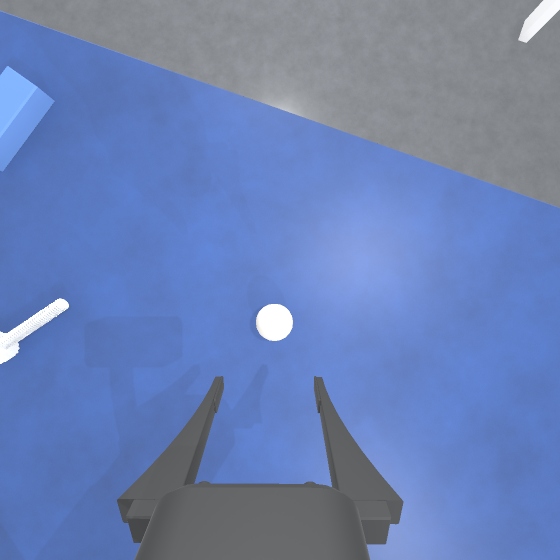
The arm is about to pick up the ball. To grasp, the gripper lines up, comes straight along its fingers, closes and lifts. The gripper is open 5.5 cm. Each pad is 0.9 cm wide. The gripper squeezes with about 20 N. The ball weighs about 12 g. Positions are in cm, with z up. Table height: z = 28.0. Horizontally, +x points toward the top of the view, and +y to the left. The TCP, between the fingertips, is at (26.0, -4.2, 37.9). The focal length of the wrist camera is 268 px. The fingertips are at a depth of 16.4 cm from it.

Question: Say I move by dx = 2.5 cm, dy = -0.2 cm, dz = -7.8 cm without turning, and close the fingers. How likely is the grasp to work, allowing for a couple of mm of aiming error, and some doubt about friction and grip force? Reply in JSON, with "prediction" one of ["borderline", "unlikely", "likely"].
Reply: {"prediction": "borderline"}

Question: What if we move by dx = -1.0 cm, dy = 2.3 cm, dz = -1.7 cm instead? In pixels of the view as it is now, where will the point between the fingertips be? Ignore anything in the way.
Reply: (235, 388)

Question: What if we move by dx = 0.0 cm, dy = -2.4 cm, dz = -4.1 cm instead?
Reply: (303, 363)

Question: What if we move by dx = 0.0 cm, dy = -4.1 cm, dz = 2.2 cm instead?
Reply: (343, 397)

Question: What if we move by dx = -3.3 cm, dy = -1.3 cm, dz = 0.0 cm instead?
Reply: (290, 436)
